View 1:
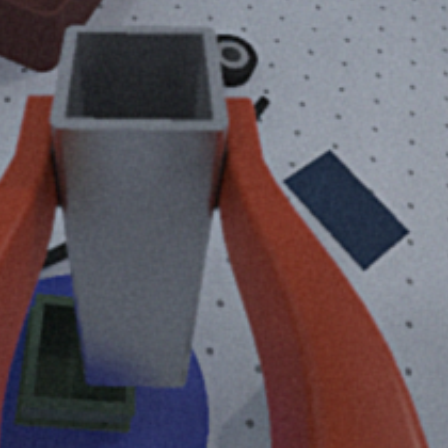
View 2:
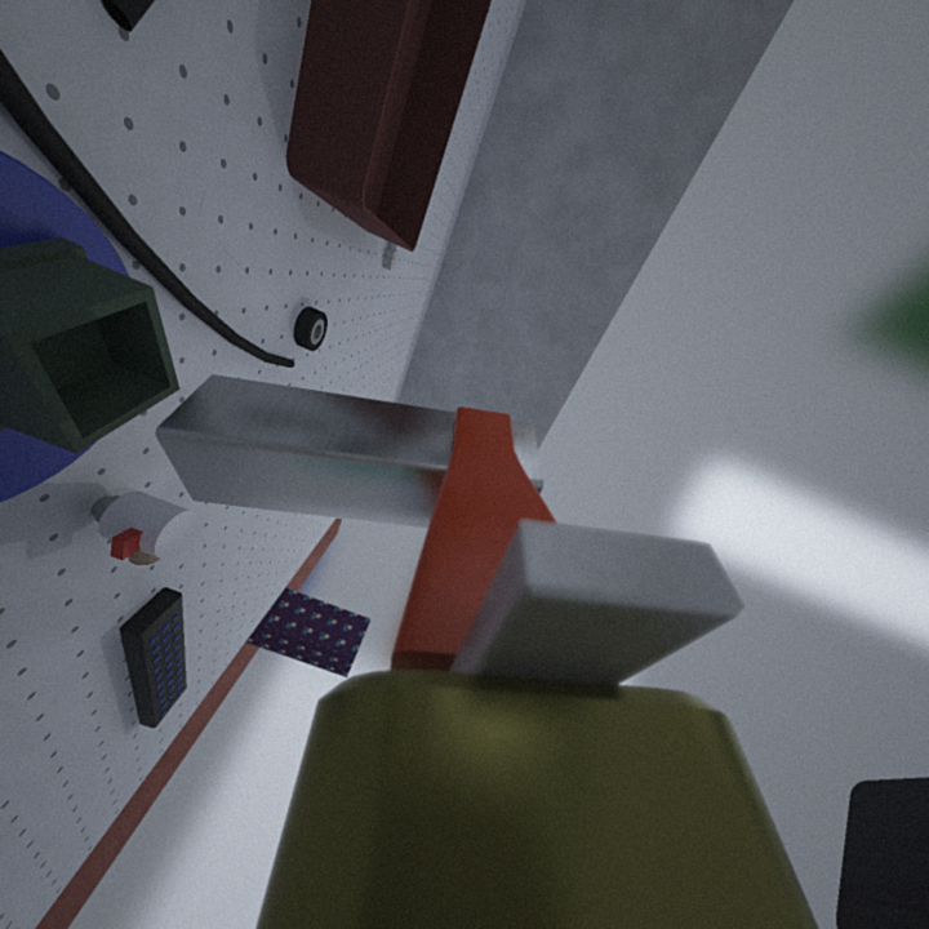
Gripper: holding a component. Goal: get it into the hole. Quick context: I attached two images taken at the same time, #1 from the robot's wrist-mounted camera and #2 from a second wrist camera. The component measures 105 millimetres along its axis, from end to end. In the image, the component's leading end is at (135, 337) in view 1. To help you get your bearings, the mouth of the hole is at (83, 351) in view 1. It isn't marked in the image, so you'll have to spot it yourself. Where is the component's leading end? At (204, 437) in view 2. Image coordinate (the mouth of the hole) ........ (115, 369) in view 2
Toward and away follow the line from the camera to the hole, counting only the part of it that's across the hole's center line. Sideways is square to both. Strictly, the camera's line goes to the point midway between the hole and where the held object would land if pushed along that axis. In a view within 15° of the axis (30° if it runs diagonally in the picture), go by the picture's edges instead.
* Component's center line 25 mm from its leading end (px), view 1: (136, 295)
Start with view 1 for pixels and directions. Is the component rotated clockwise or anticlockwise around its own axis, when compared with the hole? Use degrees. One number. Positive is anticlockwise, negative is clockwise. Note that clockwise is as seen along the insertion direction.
0
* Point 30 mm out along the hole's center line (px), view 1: (93, 326)
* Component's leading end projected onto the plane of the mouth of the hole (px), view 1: (123, 355)
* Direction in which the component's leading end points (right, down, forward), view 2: [-0.99, -0.14, -0.10]
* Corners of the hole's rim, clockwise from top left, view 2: (29, 343), (146, 301), (170, 386), (83, 438)
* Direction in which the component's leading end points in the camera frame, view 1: [0.00, 0.72, 0.70]
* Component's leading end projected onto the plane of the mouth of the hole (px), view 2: (128, 407)
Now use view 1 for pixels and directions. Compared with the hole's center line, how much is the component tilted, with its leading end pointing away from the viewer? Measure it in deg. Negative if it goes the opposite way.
-6
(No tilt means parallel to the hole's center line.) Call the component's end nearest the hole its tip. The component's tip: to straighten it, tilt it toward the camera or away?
Away, by 6°.
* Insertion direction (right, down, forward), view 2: [-0.92, -0.38, -0.08]
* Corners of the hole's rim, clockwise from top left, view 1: (44, 303), (129, 310), (125, 402), (32, 396)
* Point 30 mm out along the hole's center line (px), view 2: (217, 410)
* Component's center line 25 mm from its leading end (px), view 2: (286, 448)
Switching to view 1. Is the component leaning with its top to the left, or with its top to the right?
Top to the left
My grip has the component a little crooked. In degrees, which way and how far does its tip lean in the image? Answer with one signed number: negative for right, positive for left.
-13°
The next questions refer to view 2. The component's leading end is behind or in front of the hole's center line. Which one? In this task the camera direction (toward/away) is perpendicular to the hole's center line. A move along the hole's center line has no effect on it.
Behind
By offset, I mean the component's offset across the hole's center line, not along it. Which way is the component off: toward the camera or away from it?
Away from the camera, 11 mm.
